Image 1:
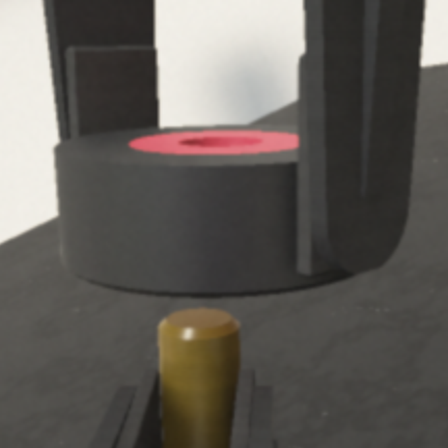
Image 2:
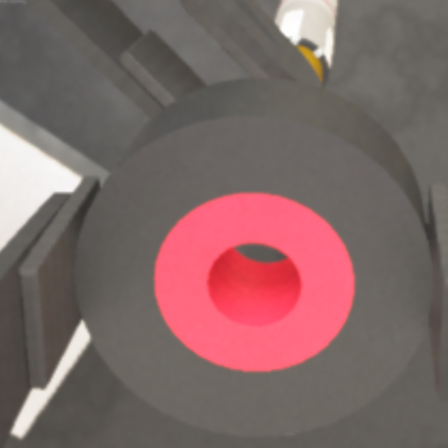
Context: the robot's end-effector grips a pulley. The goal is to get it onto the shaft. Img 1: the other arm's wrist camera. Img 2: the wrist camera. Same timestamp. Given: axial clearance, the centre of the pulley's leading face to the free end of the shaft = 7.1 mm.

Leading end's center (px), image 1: (223, 254)
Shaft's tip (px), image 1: (199, 318)
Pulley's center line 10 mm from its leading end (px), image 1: (221, 172)
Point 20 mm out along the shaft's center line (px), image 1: (194, 151)
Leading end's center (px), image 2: (266, 225)
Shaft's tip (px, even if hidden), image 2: (271, 170)
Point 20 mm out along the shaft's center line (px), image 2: (253, 246)
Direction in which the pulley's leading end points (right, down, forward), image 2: [-0.01, -0.27, 0.96]
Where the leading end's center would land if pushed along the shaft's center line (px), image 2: (271, 200)
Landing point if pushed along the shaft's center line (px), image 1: (224, 310)
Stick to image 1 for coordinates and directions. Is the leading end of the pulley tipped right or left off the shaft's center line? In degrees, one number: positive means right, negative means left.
0.4
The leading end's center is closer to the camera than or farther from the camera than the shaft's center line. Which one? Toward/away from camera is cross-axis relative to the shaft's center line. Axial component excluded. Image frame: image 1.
Farther
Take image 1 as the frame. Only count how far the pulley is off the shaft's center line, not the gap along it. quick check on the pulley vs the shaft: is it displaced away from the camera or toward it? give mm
away from the camera, 3 mm
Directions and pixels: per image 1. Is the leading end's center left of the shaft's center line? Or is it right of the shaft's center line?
Right
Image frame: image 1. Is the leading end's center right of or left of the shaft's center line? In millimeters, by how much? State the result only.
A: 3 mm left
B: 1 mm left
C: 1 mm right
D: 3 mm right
D
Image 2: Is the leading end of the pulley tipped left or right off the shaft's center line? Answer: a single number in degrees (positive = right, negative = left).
-0.2
